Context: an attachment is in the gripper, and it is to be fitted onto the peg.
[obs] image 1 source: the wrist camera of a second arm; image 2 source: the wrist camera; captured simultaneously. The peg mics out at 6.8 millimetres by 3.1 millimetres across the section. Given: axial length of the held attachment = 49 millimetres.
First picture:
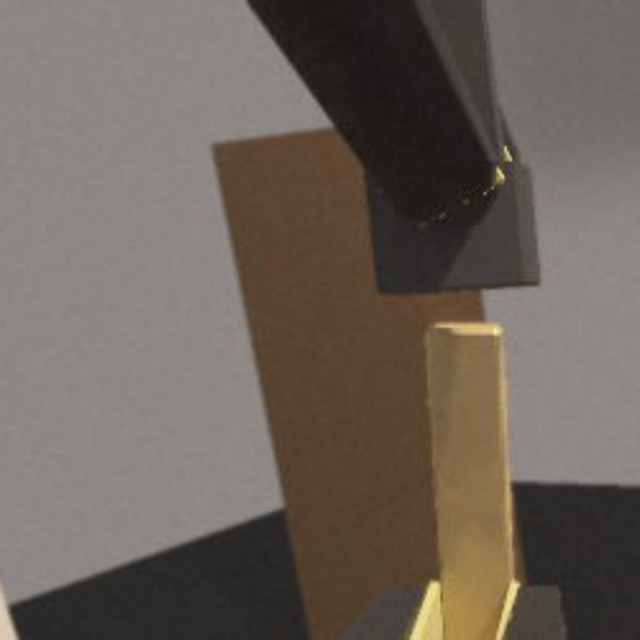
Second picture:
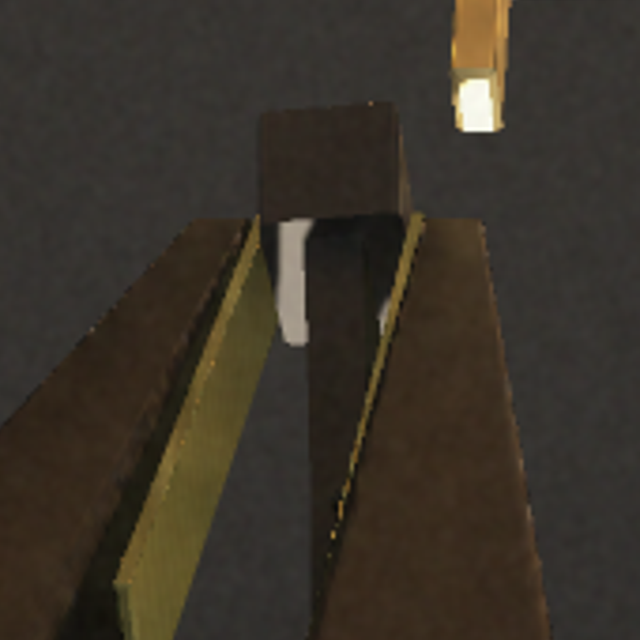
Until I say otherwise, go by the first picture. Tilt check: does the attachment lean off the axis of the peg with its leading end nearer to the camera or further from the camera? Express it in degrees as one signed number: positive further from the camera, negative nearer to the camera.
-7
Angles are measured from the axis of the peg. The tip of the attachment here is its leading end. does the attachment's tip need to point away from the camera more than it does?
yes
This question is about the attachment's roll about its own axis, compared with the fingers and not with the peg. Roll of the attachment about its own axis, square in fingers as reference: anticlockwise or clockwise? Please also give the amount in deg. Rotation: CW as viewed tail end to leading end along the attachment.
0°
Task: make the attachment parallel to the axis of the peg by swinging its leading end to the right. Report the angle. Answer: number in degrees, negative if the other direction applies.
-3
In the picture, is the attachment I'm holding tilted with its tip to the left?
No
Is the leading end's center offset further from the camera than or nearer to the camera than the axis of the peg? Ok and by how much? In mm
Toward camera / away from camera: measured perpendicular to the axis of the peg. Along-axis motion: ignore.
9.2 mm nearer
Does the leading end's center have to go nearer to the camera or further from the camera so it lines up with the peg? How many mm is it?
9.2 mm further
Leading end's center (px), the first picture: (461, 290)
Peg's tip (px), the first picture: (463, 325)
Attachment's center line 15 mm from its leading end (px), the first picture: (443, 105)
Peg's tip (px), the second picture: (476, 105)
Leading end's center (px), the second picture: (339, 167)
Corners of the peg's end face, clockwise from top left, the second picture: (456, 77), (488, 77), (494, 131), (464, 131)
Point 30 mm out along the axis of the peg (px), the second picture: (448, 494)
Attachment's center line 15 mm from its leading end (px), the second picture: (343, 344)
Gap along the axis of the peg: 4.2 mm
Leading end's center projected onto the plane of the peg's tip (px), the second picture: (344, 118)
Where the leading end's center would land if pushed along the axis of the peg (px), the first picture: (464, 340)
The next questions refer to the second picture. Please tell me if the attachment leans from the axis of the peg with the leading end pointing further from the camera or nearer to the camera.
Further
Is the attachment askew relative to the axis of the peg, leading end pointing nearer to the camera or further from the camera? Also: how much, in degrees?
5° further
